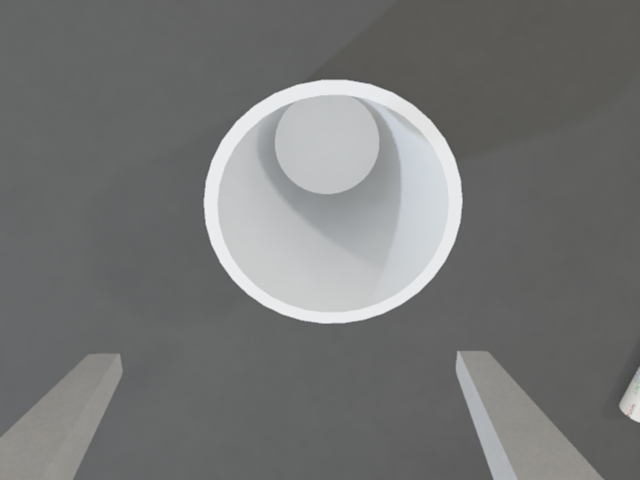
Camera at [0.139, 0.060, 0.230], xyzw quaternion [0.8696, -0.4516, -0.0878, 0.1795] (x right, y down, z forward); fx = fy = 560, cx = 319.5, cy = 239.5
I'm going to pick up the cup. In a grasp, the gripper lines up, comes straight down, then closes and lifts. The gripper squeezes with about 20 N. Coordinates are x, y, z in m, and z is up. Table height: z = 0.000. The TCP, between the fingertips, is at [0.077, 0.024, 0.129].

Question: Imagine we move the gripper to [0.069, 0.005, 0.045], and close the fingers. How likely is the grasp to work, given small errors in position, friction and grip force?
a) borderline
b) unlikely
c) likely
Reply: b

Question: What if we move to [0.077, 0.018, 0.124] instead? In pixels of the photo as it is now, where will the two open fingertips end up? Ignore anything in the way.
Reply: [149, 359] and [468, 357]

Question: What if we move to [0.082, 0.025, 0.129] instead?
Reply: [126, 344] and [466, 342]

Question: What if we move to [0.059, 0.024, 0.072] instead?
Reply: [150, 296] and [376, 295]
